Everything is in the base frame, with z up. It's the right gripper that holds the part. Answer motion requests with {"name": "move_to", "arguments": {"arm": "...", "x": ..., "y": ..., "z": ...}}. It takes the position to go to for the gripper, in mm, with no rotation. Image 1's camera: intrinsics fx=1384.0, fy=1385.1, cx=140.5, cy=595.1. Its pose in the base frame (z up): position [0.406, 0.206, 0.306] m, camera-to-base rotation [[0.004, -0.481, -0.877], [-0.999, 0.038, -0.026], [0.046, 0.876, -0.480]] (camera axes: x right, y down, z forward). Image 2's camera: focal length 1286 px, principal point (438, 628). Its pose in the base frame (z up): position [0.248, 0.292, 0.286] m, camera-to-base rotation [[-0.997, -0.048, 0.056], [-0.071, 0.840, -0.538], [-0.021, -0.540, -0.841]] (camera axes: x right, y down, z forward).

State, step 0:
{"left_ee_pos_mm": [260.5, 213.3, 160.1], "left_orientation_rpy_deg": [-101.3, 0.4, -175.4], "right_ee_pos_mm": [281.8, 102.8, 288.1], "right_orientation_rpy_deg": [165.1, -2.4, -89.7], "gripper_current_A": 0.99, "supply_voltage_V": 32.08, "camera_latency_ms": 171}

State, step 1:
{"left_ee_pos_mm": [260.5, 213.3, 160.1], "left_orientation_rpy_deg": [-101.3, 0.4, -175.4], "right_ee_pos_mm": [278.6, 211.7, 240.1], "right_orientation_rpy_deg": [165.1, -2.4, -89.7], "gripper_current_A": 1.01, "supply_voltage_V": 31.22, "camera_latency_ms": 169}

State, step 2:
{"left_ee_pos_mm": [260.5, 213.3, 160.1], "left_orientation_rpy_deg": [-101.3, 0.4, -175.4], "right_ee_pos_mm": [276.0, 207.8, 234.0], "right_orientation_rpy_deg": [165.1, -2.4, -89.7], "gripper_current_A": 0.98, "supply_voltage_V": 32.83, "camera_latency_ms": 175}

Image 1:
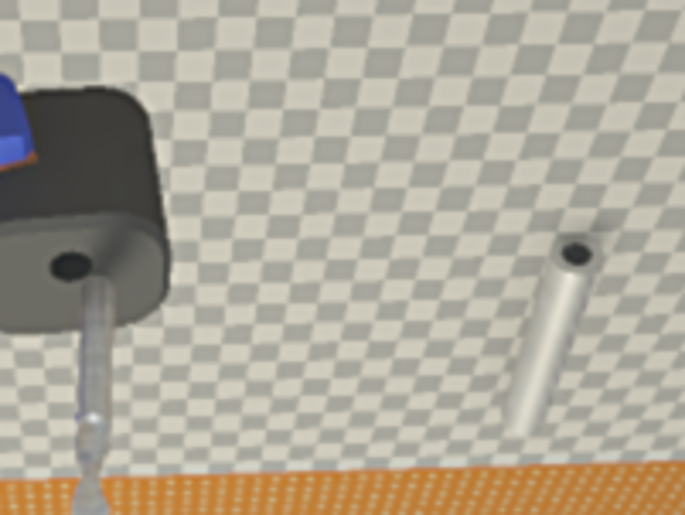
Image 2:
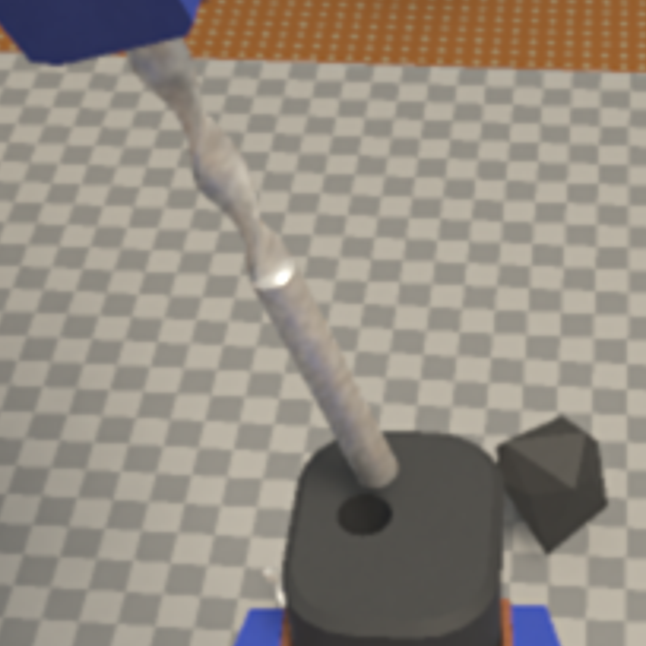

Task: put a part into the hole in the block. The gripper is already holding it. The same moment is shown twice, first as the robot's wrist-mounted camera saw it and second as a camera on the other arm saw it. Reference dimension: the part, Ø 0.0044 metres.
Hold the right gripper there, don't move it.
{"name": "move_to", "arguments": {"arm": "right", "x": 276.0, "y": 207.8, "z": 234.0}}
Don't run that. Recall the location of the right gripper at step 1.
[278.6, 211.7, 240.1]
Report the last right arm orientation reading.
[165.1, -2.4, -89.7]
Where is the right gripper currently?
[276.0, 207.8, 234.0]
